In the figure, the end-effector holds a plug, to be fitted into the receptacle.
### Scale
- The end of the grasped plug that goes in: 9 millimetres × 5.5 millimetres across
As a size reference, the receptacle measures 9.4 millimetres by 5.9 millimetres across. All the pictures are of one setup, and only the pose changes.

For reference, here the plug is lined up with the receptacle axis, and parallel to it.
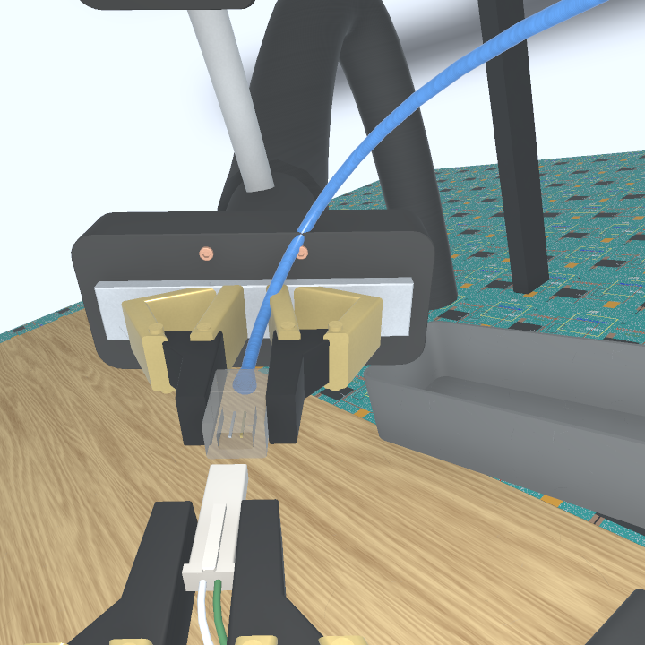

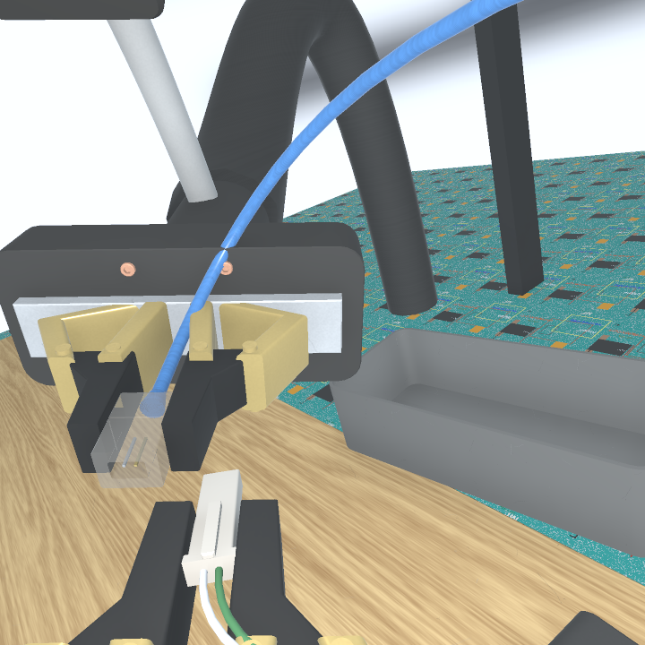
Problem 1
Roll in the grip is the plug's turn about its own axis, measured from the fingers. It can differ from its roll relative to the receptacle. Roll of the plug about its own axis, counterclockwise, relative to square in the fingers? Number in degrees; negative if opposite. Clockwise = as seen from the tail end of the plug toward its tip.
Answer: +6
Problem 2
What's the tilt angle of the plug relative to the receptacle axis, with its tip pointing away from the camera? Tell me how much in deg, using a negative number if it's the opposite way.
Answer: +12
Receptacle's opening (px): (127, 470)
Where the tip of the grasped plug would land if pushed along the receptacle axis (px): (225, 469)
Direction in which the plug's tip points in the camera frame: [-0.10, -0.33, 0.94]

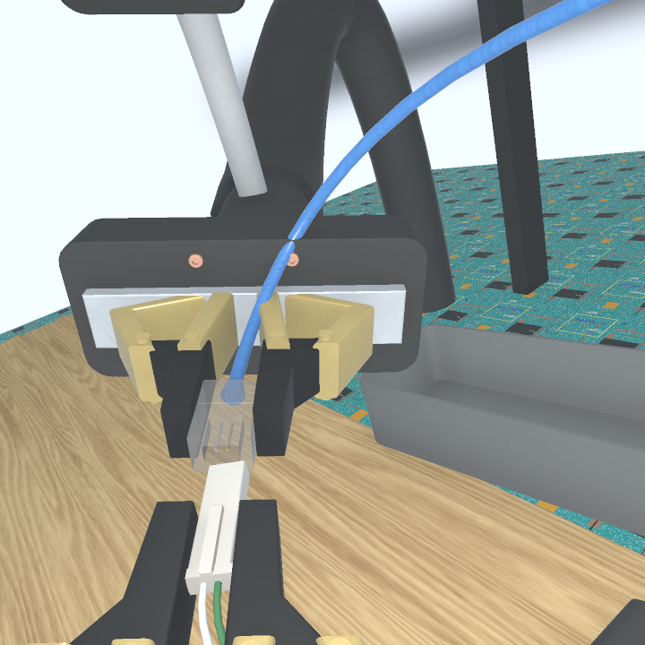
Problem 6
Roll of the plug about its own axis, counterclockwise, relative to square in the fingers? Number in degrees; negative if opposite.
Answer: +10
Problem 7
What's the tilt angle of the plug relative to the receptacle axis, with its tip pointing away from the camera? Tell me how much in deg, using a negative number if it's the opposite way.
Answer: -3
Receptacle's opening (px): (221, 454)
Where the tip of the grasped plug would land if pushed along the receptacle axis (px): (233, 448)
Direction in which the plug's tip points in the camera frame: [-0.02, -0.55, 0.84]
